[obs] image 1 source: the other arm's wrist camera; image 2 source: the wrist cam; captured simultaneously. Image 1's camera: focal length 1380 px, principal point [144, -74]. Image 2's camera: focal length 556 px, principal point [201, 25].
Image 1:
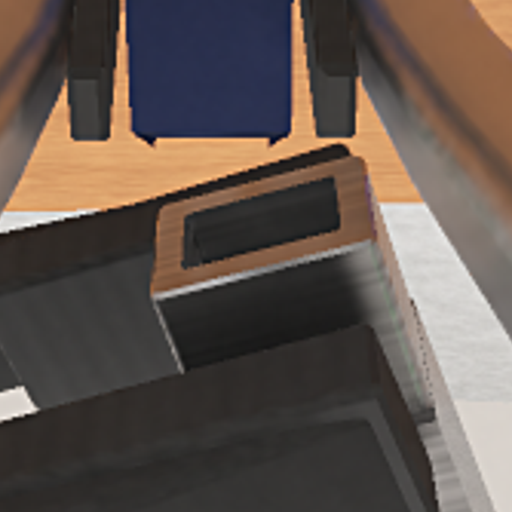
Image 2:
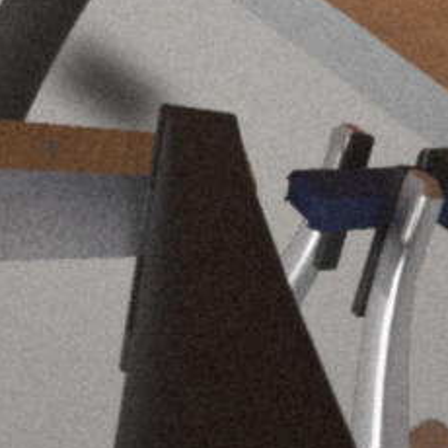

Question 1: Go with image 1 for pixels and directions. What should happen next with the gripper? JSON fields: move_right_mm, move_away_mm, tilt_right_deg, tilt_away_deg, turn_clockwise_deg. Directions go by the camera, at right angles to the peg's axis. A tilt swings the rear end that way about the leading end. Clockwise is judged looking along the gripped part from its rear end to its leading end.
{"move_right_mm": -3.4, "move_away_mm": 0.1, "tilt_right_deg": -17, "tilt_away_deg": 5, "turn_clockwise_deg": -1}
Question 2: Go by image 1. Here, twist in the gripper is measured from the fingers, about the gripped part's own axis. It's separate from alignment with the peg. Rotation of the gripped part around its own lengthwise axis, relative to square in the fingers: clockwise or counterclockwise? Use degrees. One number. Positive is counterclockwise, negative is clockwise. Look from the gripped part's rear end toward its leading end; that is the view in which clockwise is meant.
-1
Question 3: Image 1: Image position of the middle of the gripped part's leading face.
[259, 221]
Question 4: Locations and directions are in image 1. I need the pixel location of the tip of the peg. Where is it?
[211, 124]
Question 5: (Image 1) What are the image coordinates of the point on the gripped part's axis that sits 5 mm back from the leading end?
[279, 276]
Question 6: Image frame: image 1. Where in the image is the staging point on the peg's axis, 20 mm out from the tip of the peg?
[215, 337]
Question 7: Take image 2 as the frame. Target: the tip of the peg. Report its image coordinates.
[298, 200]
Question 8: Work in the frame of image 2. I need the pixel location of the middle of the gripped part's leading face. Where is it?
[247, 193]
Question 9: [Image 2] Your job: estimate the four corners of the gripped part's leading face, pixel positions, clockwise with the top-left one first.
[244, 142], [258, 185], [251, 251], [238, 199]
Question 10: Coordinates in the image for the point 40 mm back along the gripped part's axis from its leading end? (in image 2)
[20, 186]
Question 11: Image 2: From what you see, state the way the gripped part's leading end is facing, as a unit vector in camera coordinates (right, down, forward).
[1.00, 0.05, 0.08]
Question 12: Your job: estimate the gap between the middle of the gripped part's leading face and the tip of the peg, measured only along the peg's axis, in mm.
8.6 mm
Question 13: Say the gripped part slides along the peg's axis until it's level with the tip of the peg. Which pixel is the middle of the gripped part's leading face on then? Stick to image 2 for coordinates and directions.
[288, 191]
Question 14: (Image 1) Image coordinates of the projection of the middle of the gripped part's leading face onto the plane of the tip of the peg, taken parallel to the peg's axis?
[259, 125]
